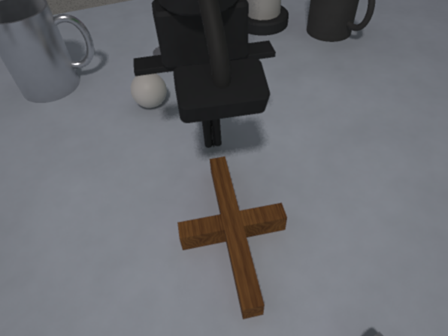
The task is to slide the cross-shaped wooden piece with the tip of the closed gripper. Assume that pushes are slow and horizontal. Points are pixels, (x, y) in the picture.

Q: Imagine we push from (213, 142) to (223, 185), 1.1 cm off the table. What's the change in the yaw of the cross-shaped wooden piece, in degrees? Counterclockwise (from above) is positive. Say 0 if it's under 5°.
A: 0
